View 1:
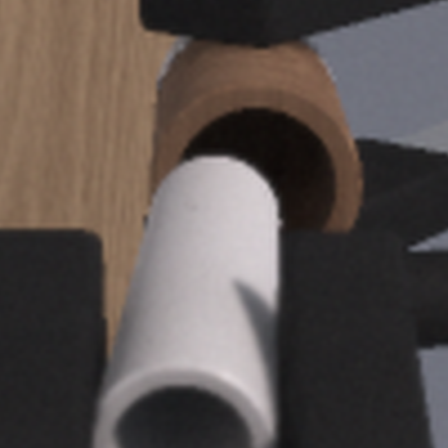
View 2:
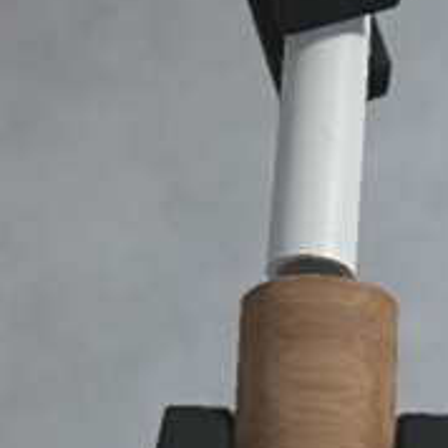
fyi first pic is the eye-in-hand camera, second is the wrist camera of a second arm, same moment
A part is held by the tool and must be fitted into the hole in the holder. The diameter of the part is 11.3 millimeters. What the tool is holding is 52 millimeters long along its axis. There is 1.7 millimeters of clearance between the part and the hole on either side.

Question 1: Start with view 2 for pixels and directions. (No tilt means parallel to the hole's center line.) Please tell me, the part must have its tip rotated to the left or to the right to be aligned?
To the right.
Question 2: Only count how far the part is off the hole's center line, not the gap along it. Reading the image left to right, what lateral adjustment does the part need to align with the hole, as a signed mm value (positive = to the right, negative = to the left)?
+1.3 mm
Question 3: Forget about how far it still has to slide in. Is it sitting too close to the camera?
No
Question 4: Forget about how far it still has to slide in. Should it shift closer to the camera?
Yes
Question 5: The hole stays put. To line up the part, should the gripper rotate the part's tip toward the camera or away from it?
Rotate the tip 3° away from the camera.
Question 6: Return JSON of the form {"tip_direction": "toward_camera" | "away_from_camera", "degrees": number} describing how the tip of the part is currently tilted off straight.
{"tip_direction": "toward_camera", "degrees": 3}
